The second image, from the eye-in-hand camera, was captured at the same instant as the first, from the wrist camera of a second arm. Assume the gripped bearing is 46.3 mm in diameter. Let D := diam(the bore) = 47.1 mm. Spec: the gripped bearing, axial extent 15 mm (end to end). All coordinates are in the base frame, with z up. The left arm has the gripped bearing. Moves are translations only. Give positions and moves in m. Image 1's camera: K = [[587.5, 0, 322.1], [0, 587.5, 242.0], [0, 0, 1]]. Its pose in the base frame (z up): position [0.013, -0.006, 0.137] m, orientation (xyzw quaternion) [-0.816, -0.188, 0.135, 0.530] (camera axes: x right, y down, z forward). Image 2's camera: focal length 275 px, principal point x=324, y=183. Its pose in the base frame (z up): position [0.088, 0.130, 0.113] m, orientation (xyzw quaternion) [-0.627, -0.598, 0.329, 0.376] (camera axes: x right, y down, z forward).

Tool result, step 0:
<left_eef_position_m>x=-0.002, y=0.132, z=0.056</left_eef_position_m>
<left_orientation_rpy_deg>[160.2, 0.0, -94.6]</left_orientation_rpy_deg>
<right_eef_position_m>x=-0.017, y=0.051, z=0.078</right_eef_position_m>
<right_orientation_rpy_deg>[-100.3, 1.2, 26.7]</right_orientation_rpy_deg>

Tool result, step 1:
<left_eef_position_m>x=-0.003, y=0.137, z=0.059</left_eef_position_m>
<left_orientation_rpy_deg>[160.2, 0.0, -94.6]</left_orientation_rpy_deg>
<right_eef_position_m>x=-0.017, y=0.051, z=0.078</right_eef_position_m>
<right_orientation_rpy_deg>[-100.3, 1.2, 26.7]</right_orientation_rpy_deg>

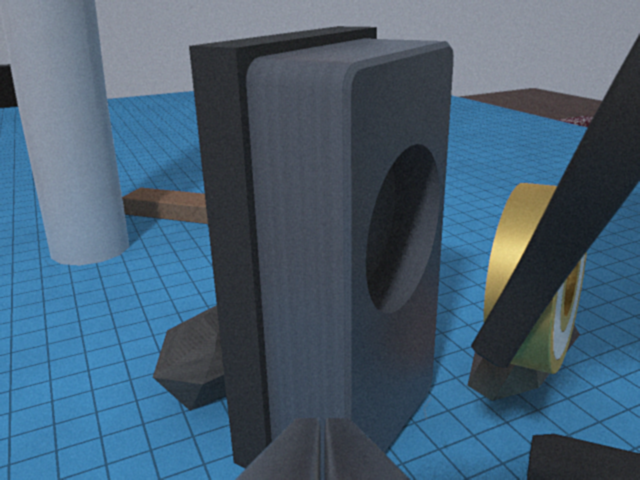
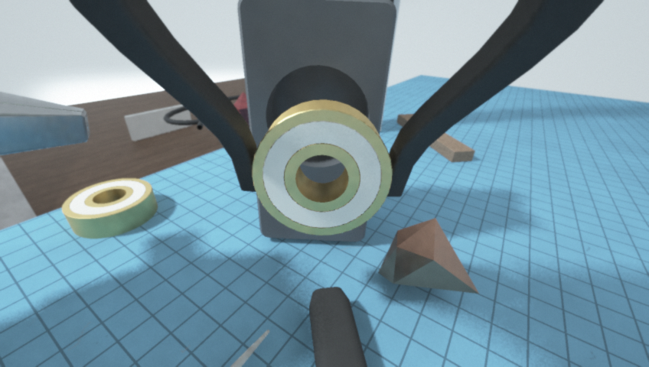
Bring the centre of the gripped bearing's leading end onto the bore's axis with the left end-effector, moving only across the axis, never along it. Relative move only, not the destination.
x=0.000, y=-0.003, z=0.007
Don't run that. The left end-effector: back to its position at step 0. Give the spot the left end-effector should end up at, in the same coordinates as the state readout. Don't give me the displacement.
x=-0.002, y=0.132, z=0.056
